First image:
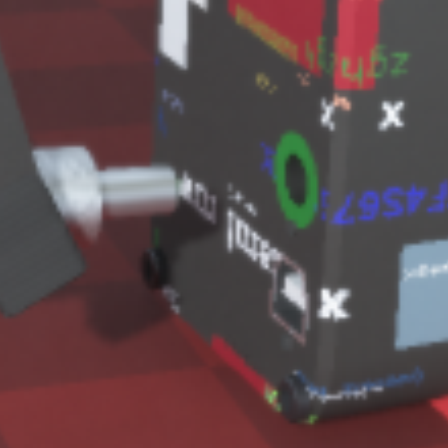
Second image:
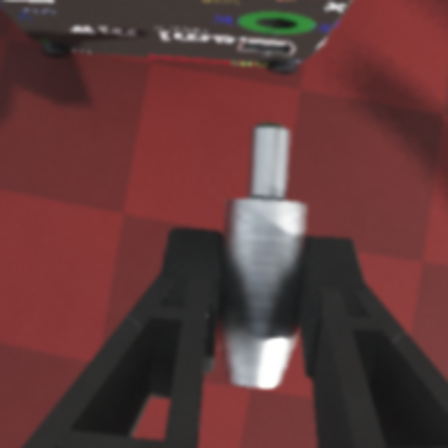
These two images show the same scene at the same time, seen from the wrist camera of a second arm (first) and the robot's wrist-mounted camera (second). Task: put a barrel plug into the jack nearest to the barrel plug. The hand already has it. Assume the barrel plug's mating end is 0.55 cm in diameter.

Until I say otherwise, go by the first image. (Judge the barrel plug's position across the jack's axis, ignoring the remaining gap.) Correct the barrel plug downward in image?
Yes
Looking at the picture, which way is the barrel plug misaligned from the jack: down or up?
Up
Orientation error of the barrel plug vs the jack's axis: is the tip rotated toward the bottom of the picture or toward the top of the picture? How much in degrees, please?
2 degrees down
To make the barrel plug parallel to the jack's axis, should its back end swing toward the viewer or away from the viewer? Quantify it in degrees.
1 degree away
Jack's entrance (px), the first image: [296, 180]
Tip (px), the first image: [175, 188]
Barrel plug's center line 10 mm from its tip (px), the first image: [90, 196]
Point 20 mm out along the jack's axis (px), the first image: [133, 201]
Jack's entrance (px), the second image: [276, 23]
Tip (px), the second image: [271, 124]
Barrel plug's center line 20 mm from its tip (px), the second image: [261, 267]
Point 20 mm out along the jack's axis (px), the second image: [268, 159]
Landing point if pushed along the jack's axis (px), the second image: [277, 21]
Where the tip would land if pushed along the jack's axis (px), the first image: [296, 172]
